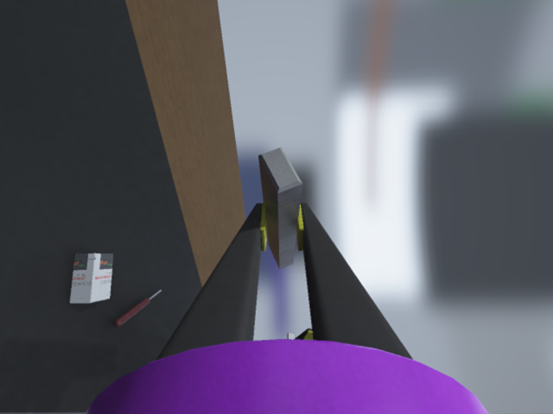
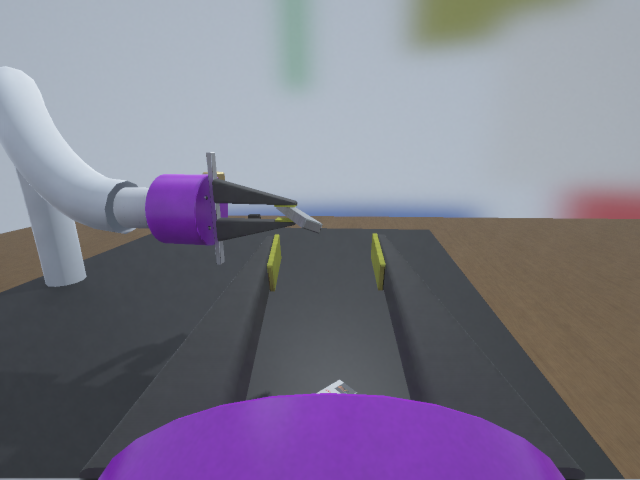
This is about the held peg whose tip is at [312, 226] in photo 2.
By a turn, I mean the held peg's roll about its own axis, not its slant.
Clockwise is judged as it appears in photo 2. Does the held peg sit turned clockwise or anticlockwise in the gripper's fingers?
Clockwise
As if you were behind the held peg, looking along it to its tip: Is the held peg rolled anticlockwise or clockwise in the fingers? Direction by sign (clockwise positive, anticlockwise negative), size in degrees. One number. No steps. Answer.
-23.5
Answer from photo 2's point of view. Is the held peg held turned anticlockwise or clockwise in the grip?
Clockwise
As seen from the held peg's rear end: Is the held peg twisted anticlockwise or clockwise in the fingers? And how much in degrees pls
Anticlockwise, 23.5°
